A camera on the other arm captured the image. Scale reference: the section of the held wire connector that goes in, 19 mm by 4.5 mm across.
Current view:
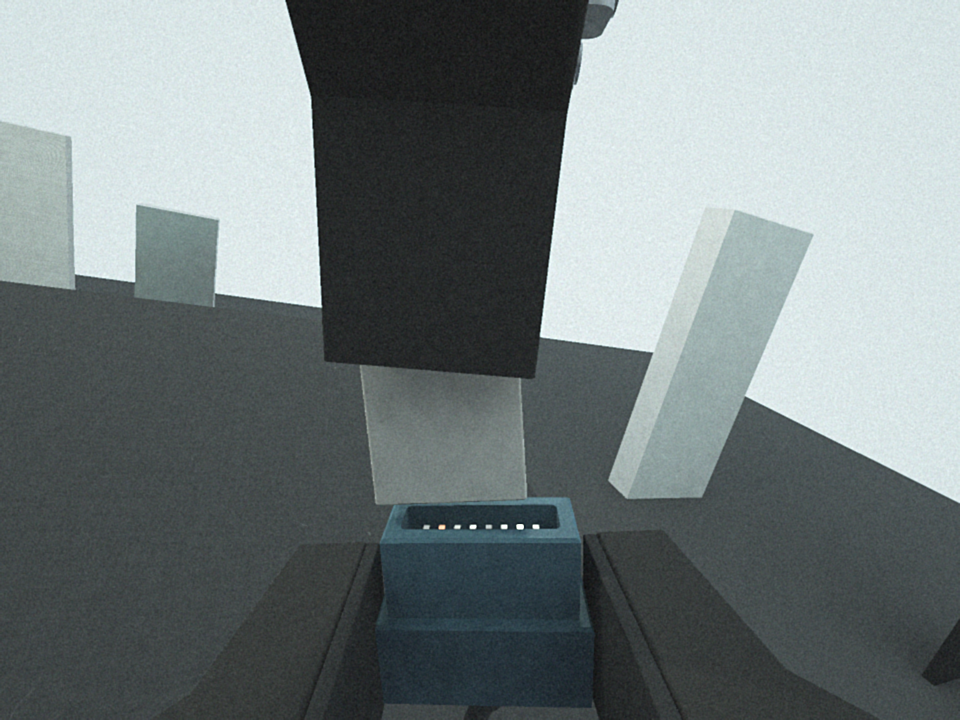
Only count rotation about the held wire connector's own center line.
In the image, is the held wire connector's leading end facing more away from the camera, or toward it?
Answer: Away
